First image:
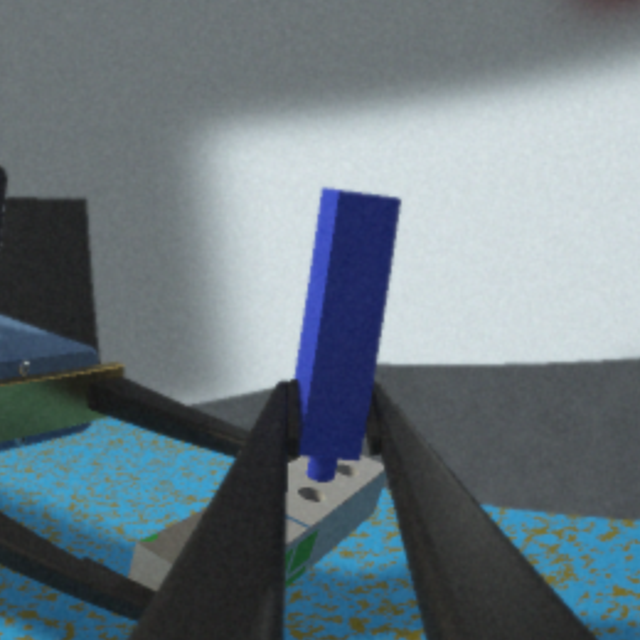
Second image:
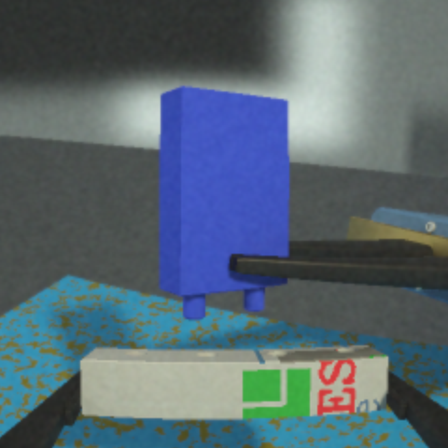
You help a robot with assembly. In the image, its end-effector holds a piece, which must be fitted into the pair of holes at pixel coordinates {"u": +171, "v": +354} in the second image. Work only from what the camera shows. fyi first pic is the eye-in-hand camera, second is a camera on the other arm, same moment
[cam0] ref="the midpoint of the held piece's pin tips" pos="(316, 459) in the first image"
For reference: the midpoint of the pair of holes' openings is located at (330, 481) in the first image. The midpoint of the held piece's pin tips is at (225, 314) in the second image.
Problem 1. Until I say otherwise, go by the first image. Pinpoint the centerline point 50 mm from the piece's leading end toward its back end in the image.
(349, 250)

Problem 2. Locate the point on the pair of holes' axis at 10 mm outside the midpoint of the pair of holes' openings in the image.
(340, 448)

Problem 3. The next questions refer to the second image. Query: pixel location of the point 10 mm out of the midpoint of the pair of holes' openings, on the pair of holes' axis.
(171, 320)

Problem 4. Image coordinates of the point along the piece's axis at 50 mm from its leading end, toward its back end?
(226, 140)

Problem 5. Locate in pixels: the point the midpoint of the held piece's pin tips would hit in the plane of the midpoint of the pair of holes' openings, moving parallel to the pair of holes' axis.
(225, 354)

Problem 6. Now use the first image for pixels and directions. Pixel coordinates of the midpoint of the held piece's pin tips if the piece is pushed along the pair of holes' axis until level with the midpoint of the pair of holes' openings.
(303, 502)

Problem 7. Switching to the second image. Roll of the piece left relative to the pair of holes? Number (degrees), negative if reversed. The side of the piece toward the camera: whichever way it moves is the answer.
-31

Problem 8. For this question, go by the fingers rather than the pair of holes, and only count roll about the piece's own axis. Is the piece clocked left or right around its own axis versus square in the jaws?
right

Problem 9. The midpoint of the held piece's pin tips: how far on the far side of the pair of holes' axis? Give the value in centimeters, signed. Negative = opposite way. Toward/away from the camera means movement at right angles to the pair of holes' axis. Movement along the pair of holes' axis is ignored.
0.02

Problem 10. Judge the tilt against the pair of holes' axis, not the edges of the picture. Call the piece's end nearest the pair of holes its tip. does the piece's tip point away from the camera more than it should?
yes

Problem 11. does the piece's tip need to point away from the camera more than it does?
no

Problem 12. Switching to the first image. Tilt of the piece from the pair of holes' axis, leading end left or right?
right

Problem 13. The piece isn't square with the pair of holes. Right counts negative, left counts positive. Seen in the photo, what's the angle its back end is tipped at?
7°
